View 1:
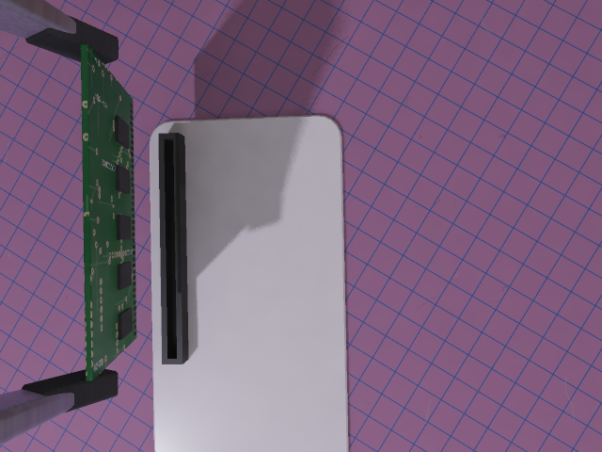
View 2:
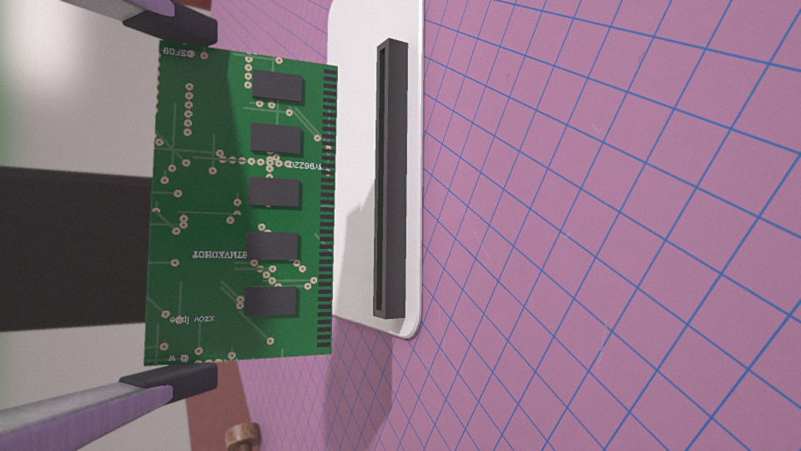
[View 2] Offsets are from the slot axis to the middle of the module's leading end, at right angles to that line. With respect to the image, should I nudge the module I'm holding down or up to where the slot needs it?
up
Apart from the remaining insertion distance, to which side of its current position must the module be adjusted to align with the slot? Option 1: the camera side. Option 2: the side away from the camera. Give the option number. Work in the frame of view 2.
2
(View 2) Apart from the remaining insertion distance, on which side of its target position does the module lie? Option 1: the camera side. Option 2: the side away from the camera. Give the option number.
1
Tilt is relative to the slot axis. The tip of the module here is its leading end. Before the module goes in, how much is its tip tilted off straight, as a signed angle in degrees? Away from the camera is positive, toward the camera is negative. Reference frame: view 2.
-11°
